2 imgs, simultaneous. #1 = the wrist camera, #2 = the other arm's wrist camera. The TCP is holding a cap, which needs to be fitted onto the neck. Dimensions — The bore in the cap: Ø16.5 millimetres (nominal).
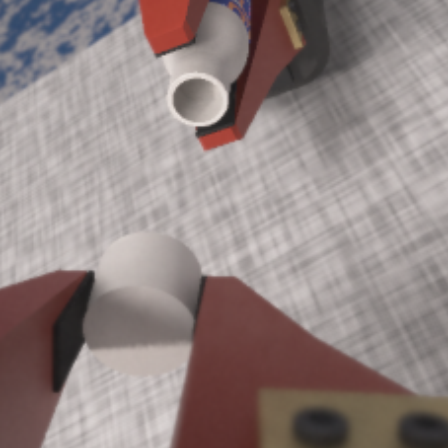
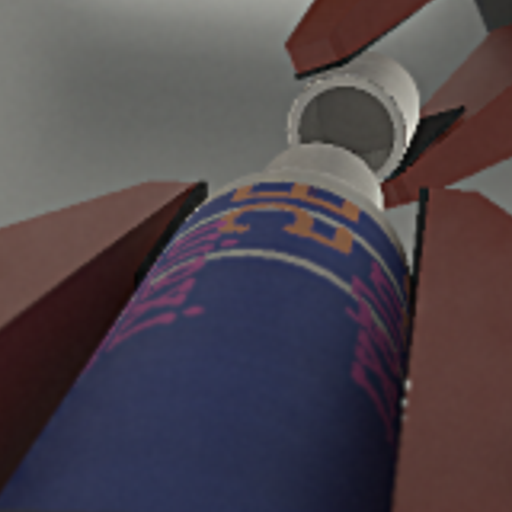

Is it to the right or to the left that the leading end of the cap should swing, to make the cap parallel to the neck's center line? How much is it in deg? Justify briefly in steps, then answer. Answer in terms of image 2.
Leading end at (346, 133)
10 mm back along its center line: (356, 117)
If it were straight, that would be at (350, 120)
The difference has a component of 4.3 px to the right
At about 5.73 px/mm, that's 4.3 / 5.73 = 0.8 mm
Its rear end leans asin(0.8 / 10) = 5° that way, so its leading end points to the left
Final answer: Right, 5 degrees

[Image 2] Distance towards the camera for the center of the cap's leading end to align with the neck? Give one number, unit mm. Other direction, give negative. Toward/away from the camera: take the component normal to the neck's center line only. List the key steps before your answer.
Image 2: leading end at (346, 133), neck at (318, 205)
Image 1: leading end at (150, 274), neck at (197, 100)
Let g be the gap along the axis, d the offset away from image 2's camera, and s the offset to the right in image 2
s ≈ 0.4 mm
In image 2 it looks 12.7 mm out along the axis: 0.3 g - 0.95 d = 12.7
In image 1 it looks 34.8 mm out along the axis: 0.5 g + 0.65 d - 0.57 s = 34.8
Solving: g = 62.0 mm, d = 6.2 mm
Final answer: 6.2

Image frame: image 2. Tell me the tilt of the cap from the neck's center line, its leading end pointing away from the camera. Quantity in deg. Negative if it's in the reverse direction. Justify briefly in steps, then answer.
Leading end at (346, 133)
10 mm back along its center line: (356, 117)
If it were straight, that would be at (350, 120)
The difference has a component of 4.8 px nearer to the camera
At about 5.59 px/mm, that's 4.8 / 5.59 = 0.9 mm
Its rear end leans asin(0.9 / 10) = 5° that way, so its leading end points further from the camera
Final answer: 5
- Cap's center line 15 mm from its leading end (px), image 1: (141, 323)
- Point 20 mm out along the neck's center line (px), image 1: (191, 143)
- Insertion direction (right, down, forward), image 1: [0.07, -0.58, 0.81]
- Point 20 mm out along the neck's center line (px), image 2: (333, 162)
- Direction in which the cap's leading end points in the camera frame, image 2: [-0.13, 0.19, -0.97]
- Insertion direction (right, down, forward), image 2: [-0.03, 0.14, -0.99]
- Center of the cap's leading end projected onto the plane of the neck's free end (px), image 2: (304, 255)
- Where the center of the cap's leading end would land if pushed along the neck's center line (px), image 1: (177, 113)
